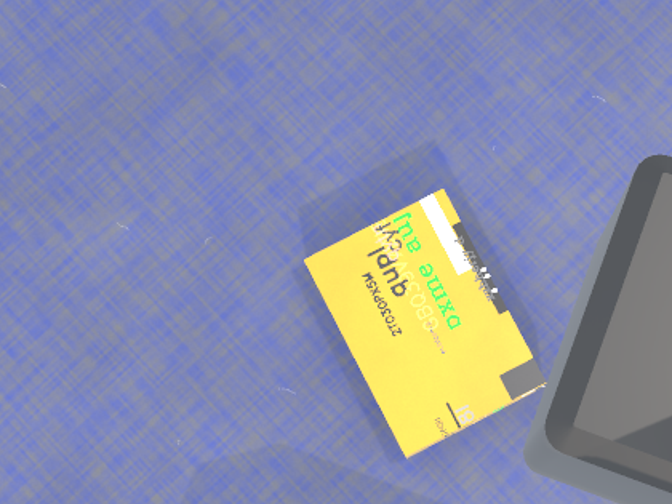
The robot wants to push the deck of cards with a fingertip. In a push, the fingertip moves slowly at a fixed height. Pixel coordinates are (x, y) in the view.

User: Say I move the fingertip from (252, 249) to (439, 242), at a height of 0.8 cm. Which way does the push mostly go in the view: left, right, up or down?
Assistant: right

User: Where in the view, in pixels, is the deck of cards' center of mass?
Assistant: (424, 324)

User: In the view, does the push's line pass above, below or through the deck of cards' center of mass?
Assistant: Above it

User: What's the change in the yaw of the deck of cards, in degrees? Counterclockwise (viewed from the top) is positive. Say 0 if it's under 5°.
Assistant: -36
